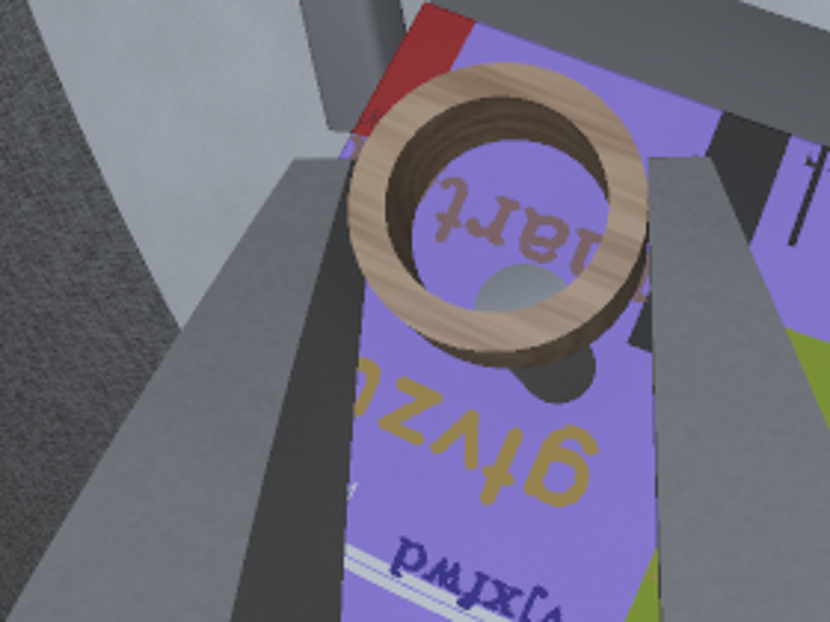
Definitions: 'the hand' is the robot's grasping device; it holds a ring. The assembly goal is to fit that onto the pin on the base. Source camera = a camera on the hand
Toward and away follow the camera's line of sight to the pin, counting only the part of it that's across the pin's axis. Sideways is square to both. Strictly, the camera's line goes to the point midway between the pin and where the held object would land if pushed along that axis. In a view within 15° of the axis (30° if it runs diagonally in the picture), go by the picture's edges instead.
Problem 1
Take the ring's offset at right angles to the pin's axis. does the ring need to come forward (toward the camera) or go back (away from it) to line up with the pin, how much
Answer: forward, 6.0 mm
